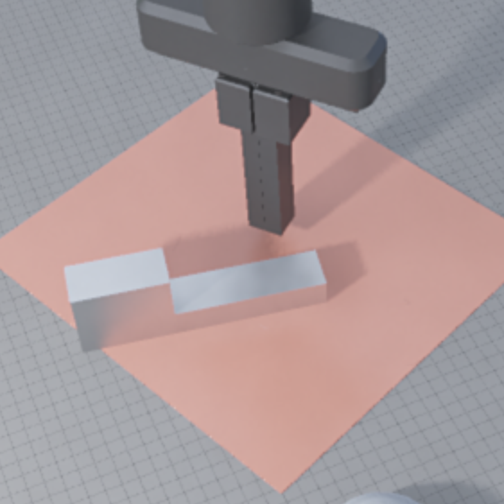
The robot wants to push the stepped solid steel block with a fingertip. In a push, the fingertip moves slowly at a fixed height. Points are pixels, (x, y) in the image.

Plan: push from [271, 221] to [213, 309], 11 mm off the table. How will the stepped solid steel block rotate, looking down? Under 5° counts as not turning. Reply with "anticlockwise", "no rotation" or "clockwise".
clockwise
